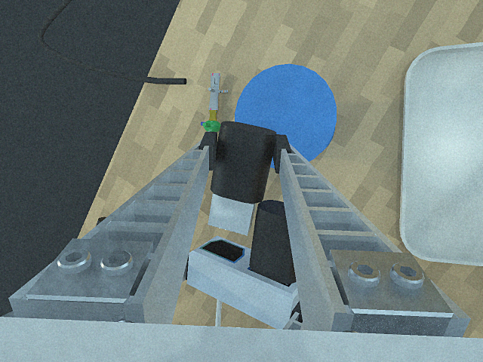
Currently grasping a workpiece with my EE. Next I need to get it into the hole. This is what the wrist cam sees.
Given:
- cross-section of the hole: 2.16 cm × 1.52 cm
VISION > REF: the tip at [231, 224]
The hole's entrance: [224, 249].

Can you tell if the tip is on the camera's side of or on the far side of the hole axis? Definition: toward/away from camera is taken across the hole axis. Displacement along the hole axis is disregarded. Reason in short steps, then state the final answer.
Tip at [231, 224], hole at [224, 249]
Gap along the axis ≈ 19.5 mm
Pushed straight in, it lands at [227, 256]
Its miss has a component of 6.3 px towards the camera
Scale that way ≈ 0.93 px/mm
Offset = 6.3 / 0.93 = 6.8 mm
Answer: Camera's side
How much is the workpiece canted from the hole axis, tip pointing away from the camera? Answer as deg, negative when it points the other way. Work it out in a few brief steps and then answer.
If it were straight, the workpiece would be seen about 64° from end-on
It's seen about 63° from end-on
Its back end leans 64 - 63 = 1° towards the camera, so its tip points away from the camera
Answer: 1
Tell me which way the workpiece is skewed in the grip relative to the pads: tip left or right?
Left
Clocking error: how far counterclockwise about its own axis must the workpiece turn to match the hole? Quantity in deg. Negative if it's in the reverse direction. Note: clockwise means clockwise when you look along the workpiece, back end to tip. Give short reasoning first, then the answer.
Across its tip, its midline runs from [212, 219] to [250, 229]
Matched to the hole, that would run from [214, 217] to [248, 232]
So it's rolled about 17° counterclockwise
Answer: -17
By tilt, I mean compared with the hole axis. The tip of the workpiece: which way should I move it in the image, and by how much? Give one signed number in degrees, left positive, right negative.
-4°
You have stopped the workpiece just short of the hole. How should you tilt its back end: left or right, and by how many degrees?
Left, 4°
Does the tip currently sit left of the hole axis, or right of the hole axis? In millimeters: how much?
Right, 1.9 mm
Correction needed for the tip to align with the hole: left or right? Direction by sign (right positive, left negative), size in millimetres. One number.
-1.9
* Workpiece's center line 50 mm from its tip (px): [248, 133]
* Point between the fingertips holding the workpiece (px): [245, 144]
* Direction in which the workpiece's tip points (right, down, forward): [-0.17, 0.93, 0.34]
